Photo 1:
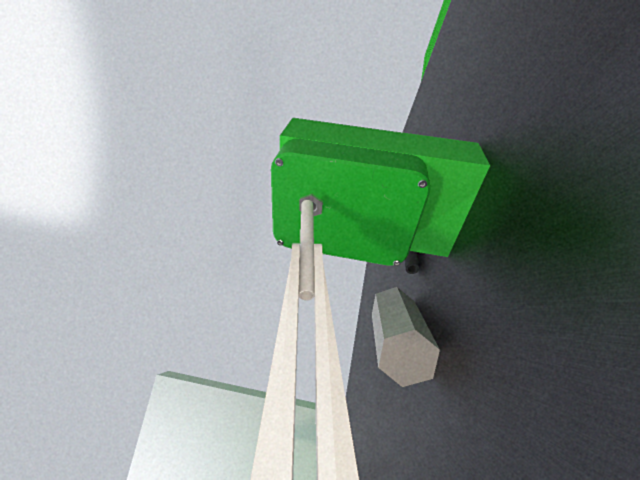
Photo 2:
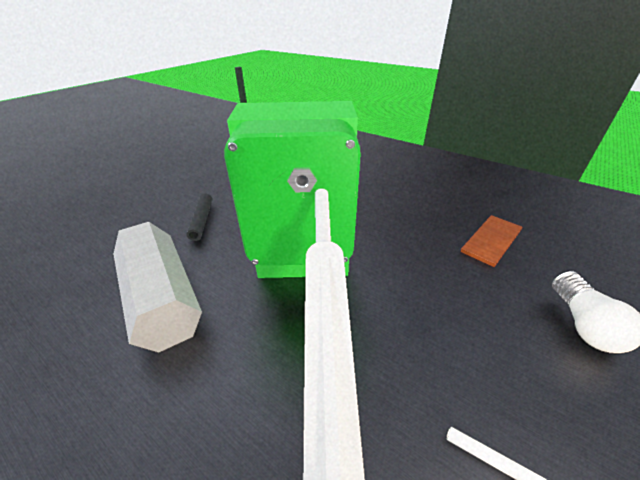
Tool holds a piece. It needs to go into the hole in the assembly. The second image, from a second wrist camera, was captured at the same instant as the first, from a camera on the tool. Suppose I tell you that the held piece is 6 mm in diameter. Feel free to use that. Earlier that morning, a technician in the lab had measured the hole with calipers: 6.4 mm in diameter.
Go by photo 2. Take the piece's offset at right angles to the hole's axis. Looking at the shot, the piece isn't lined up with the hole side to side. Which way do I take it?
Left

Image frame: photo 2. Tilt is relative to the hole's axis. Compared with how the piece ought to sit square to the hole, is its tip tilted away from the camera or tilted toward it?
Toward it

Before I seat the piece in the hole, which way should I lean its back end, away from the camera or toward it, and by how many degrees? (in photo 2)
Toward the camera, by 12 degrees.

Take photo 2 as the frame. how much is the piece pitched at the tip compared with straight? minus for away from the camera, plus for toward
+12°
